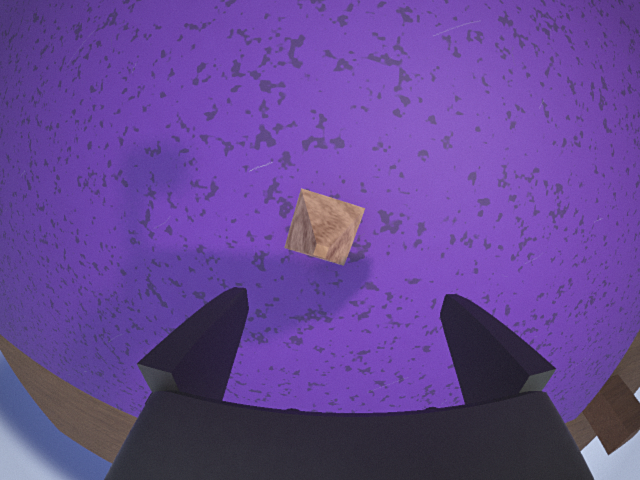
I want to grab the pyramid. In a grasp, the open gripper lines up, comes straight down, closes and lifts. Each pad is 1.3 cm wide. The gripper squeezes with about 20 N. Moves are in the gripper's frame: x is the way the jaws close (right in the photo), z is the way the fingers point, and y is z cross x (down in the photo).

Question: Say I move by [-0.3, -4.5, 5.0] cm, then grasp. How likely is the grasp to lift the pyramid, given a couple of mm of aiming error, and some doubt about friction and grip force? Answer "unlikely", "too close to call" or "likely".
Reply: unlikely

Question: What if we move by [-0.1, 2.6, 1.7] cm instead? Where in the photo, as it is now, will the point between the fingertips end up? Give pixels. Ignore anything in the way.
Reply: [341, 322]

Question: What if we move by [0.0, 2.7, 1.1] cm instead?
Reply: [343, 331]
